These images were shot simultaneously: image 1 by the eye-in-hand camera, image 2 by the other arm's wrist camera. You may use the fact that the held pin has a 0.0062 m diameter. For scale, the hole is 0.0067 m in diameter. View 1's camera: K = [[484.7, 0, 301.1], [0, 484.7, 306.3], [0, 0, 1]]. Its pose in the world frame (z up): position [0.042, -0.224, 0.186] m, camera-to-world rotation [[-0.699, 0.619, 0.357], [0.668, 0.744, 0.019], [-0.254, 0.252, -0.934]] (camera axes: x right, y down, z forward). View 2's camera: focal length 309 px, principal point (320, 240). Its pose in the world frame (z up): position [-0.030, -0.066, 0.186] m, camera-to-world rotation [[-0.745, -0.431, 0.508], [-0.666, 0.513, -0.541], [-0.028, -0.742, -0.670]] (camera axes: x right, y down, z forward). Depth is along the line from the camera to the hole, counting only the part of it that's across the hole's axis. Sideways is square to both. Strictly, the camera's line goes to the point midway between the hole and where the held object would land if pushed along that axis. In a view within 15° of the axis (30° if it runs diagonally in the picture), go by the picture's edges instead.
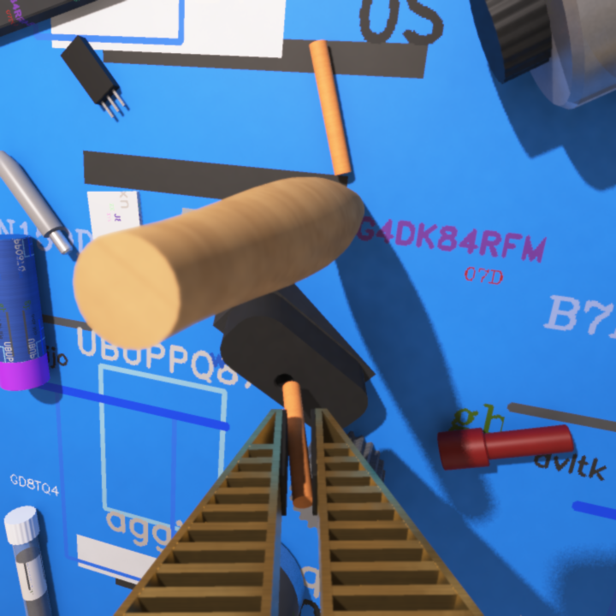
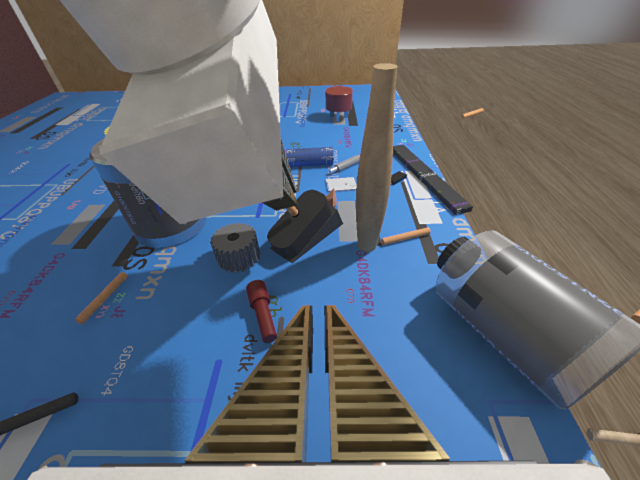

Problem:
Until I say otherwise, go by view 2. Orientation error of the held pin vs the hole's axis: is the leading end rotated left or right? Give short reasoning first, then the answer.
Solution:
Leading end at (294, 212)
10 mm back along its center line: (289, 206)
If it were straight, that would be at (290, 205)
The difference has a component of 1.7 px left
At about 1.25 px/mm, that's 1.7 / 1.25 = 1.4 mm
Its rear end leans asin(1.4 / 10) = 8° that way, so its leading end points right
So: right
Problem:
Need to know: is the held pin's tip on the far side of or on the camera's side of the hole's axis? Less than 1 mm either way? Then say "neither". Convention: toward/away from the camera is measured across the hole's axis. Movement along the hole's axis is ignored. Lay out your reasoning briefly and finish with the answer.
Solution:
View 2: leading end at (294, 212), hole at (294, 213)
View 1: leading end at (291, 387), hole at (284, 382)
Let g be the gap along the axis, d the offset away from view 2's camera, and s the offset to the right in view 2
s ≈ 0.3 mm
In view 2 it looks 0.9 mm out along the axis: 0.66 g + 0.75 d = 0.9
In view 1 it looks 2.5 mm across the axis (right is positive): -0.91 d - 0.4 s = 2.5
Solving: g = 4.6 mm, d = -2.9 mm
So: camera's side
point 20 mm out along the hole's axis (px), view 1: (282, 420)
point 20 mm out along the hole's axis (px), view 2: (286, 199)
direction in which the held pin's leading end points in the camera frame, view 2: [0.36, 0.40, 0.84]
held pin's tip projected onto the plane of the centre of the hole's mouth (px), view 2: (296, 215)
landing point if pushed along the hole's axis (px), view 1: (291, 379)
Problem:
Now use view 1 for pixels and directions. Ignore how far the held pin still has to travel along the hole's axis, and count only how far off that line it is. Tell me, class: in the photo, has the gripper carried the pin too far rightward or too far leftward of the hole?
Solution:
It has carried it too far rightward.
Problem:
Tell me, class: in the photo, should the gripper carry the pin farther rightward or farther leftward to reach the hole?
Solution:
It should carry it farther leftward.
